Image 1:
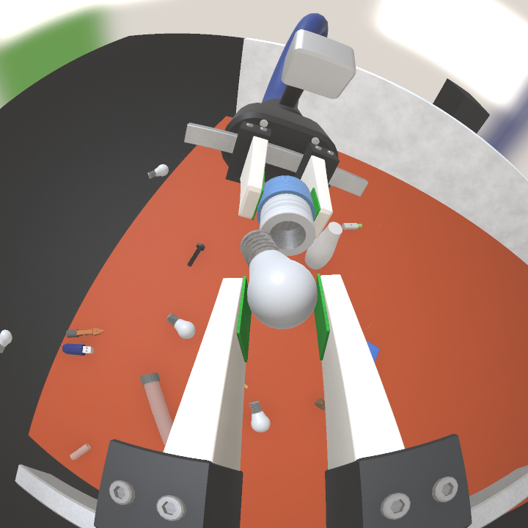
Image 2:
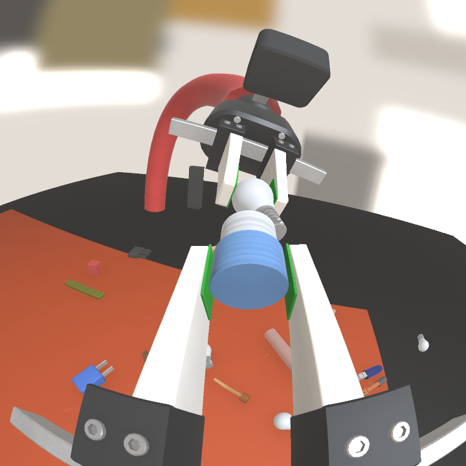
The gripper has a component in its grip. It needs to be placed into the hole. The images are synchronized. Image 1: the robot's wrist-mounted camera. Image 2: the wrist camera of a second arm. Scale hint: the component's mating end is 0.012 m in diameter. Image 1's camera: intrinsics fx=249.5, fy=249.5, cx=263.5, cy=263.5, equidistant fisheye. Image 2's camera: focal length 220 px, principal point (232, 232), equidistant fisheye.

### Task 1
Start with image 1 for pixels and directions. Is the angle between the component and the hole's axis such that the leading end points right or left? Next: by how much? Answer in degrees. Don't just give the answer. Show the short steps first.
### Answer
Leading end at (255, 242)
30 mm back along its center line: (289, 307)
If it were straight, that would be at (250, 313)
The difference has a component of 39.2 px right
At about 3.68 px/mm, that's 39.2 / 3.68 = 10.7 mm
Its back end leans asin(10.7 / 30) = 21° that way, so its leading end points left
So: left, 21°
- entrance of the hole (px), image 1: (287, 235)
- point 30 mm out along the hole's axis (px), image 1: (292, 303)
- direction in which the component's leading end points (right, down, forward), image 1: [-0.33, -0.65, 0.69]
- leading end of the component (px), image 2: (274, 234)
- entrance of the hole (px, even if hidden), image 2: (248, 231)
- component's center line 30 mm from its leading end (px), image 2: (249, 192)
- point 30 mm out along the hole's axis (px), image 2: (247, 193)
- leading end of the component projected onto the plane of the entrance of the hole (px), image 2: (275, 239)
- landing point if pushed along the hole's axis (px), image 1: (256, 237)
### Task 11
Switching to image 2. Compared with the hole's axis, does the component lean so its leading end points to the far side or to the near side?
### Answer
far side
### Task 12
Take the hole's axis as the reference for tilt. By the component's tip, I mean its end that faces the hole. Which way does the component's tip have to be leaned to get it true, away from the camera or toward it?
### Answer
Toward
